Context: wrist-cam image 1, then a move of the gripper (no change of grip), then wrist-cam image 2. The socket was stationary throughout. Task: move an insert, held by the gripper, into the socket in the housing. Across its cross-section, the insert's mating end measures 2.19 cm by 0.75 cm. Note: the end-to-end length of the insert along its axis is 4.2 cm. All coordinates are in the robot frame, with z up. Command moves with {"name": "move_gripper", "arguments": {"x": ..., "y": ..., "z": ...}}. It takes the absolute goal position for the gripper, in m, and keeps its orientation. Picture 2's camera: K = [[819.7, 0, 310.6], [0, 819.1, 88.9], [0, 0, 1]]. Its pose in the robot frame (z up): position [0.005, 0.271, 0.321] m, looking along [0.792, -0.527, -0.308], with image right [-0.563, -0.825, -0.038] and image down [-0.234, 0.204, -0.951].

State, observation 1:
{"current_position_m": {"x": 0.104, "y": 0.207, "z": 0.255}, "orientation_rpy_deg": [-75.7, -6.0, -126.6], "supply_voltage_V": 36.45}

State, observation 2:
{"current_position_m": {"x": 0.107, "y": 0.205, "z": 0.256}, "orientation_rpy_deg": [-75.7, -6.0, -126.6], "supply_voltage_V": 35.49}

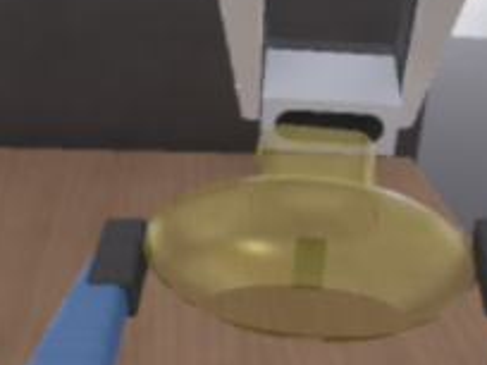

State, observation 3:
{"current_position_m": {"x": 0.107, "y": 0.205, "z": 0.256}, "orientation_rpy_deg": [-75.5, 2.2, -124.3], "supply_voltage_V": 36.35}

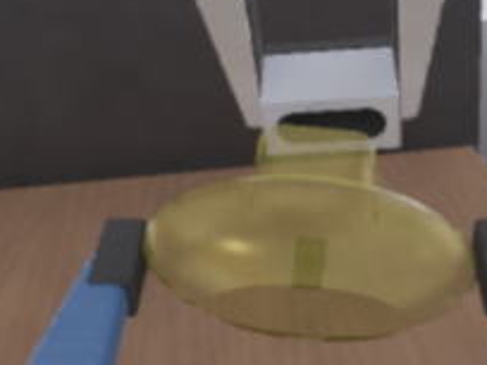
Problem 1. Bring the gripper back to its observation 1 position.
{"name": "move_gripper", "arguments": {"x": 0.104, "y": 0.207, "z": 0.255}}
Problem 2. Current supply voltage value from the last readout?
36.35 V
